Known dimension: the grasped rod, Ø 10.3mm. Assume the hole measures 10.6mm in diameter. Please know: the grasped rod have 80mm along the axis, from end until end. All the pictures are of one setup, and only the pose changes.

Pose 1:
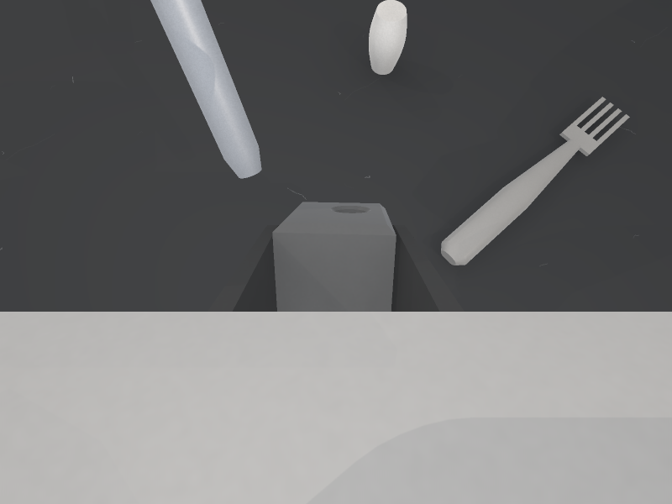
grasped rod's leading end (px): [250, 173]
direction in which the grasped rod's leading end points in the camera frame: [0.26, 0.81, 0.53]

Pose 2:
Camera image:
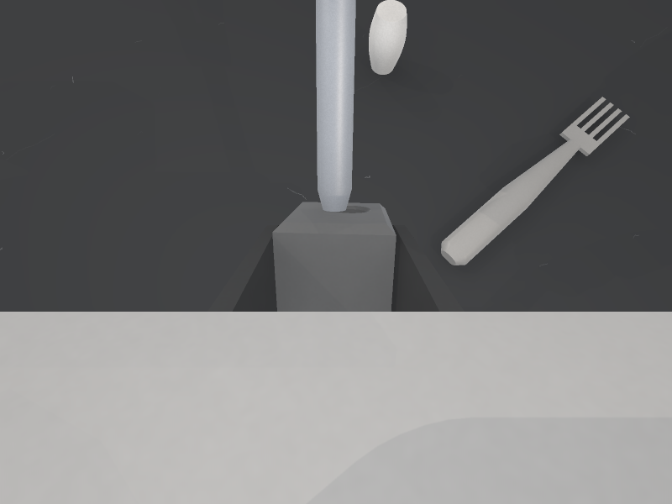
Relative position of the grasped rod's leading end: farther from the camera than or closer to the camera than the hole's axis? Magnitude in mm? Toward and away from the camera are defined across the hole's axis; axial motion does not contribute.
closer, 2 mm
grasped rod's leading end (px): [334, 209]
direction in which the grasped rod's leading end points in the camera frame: [-0.01, 0.95, 0.31]
